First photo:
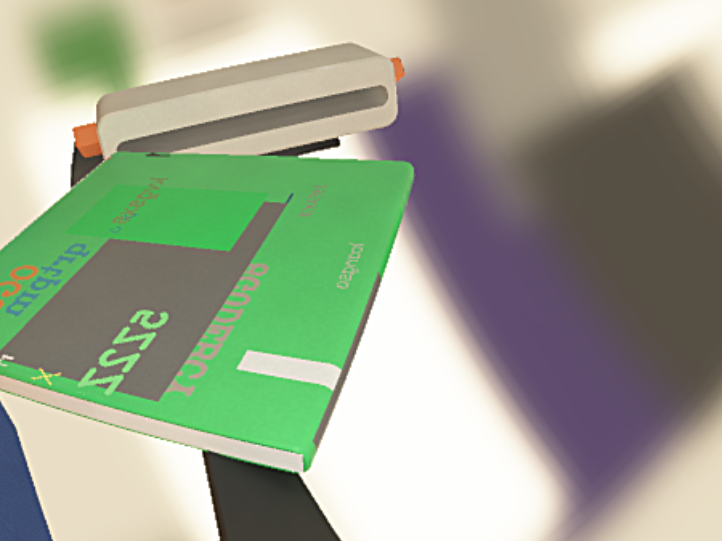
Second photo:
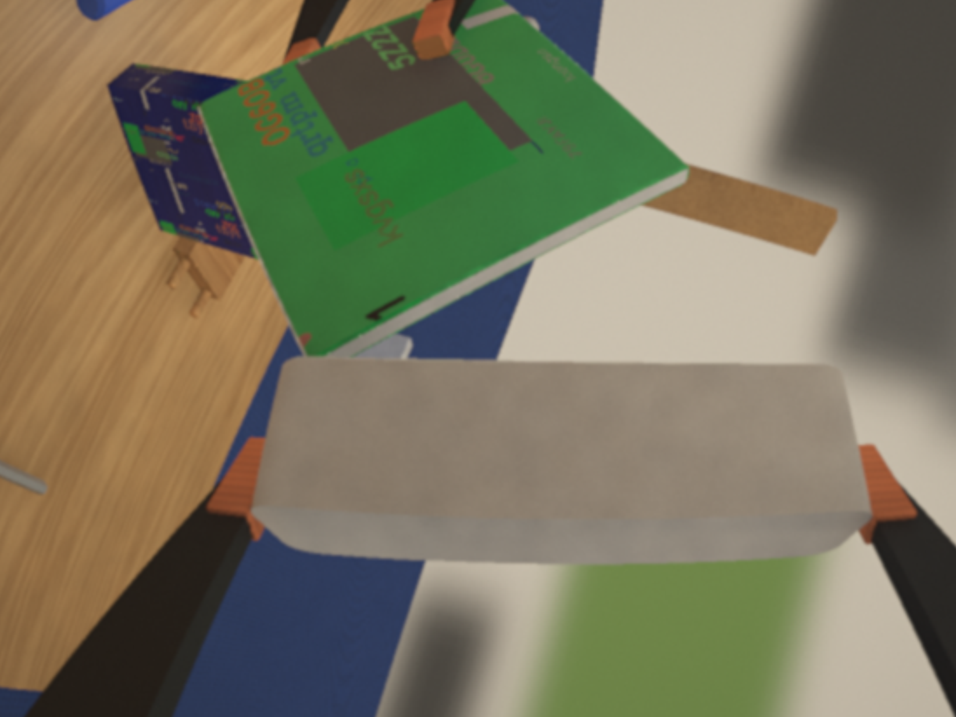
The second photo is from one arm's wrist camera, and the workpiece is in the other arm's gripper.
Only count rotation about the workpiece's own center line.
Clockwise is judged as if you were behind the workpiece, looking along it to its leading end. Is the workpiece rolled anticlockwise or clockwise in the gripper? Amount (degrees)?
Anticlockwise, 18 degrees
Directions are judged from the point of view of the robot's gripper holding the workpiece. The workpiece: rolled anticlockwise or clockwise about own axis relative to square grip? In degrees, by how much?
Anticlockwise, 18 degrees
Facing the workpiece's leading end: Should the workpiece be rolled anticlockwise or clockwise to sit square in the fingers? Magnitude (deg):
Anticlockwise, 18 degrees
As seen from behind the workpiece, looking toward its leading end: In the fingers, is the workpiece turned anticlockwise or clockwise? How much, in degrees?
Anticlockwise, 18 degrees
